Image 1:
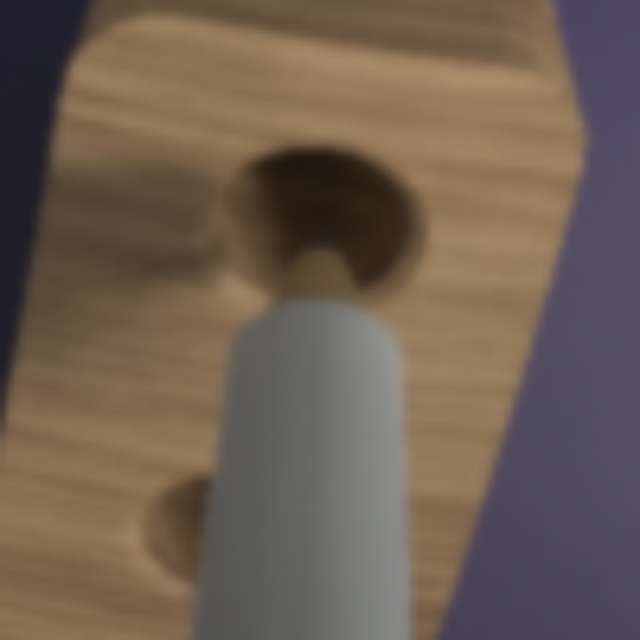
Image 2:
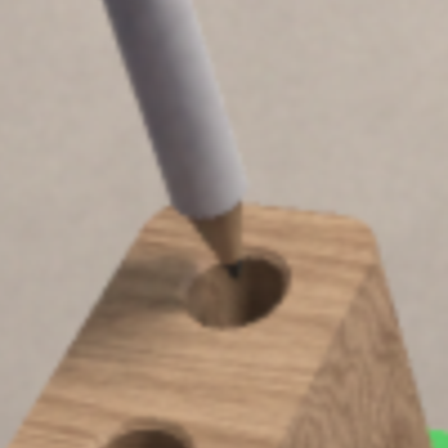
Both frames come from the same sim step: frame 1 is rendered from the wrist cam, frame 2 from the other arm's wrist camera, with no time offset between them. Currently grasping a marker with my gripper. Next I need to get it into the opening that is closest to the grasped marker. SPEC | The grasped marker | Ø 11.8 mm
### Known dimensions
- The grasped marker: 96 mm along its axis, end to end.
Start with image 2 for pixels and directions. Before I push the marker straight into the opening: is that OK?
Yes. It's lined up and straight, so guide it straight in.
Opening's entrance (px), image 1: (310, 234)
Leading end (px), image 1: (320, 238)
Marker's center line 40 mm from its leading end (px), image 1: (303, 571)
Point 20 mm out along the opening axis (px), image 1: (302, 378)
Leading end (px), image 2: (236, 277)
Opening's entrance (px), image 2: (233, 287)
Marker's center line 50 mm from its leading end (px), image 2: (151, 15)
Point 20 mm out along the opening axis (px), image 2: (201, 187)
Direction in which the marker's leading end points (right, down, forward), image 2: [0.26, 0.82, 0.51]
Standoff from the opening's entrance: 1 mm
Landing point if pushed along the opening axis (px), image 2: (239, 284)
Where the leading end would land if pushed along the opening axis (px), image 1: (320, 229)
